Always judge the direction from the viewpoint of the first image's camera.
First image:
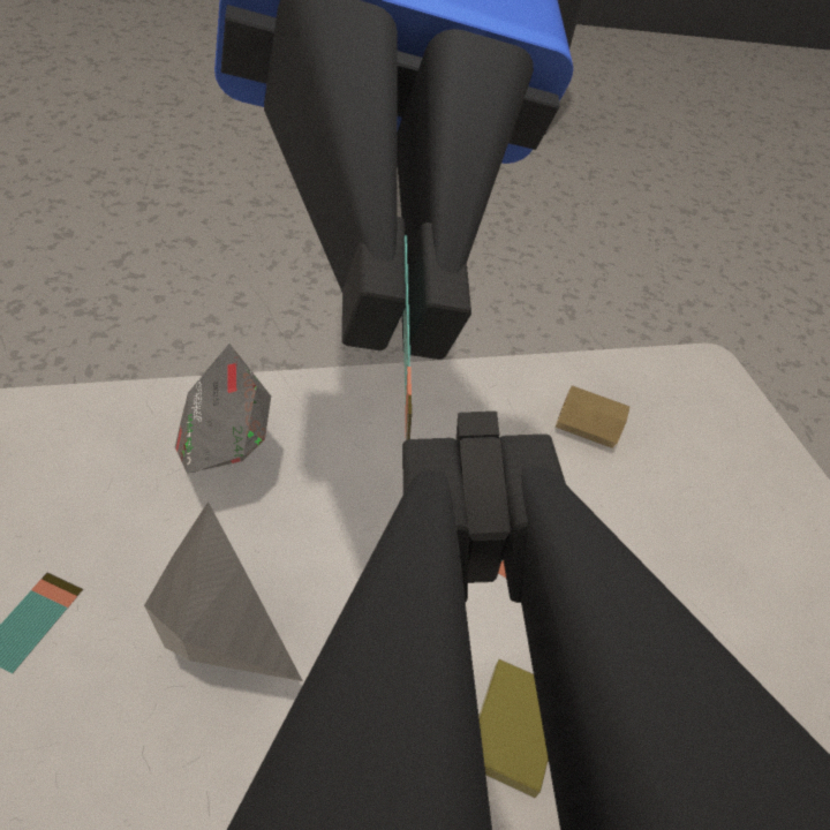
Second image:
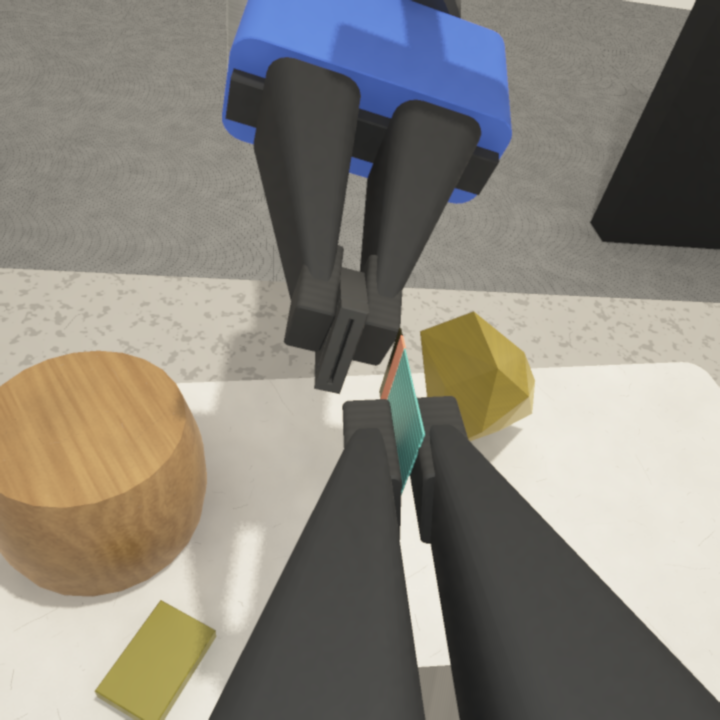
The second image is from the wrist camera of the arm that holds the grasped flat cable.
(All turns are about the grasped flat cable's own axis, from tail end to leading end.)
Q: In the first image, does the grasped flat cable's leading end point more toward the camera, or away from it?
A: Toward
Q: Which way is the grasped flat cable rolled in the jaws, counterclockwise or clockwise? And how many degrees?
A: 15° counterclockwise
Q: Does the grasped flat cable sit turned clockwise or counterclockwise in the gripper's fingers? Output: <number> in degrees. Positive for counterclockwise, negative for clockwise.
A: 15
